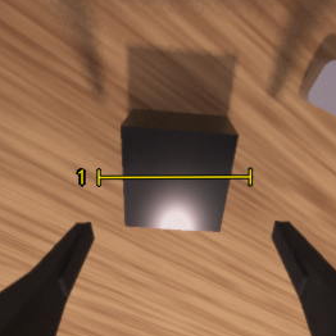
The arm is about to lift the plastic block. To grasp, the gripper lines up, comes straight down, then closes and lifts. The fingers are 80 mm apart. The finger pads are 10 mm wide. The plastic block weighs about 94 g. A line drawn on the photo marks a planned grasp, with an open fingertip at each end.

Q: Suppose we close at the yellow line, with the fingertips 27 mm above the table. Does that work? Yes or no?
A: Yes
